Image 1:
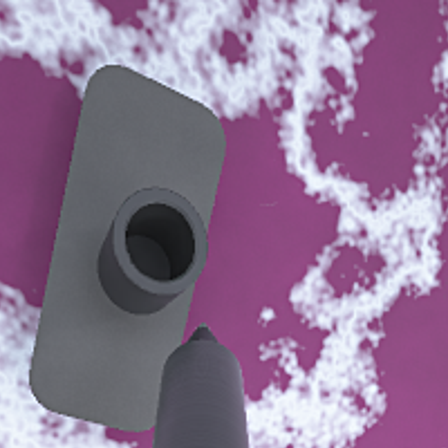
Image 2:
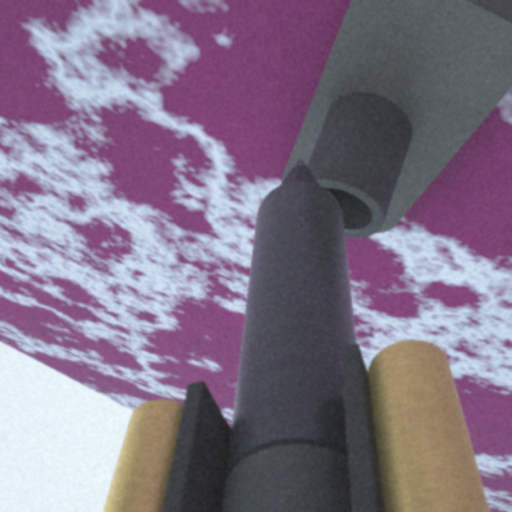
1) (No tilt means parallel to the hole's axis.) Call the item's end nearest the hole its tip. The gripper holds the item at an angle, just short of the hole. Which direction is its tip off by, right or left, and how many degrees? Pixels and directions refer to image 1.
Right, 16 degrees
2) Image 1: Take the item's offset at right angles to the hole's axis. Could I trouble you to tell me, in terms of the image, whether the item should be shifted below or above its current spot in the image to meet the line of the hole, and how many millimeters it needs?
Above, 21 mm
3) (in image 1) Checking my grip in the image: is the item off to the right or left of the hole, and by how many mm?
Right, 10 mm
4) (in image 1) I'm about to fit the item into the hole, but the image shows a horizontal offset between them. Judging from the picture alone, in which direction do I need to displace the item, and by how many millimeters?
Left, 10 mm.
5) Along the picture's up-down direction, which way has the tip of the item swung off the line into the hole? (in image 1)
Upward
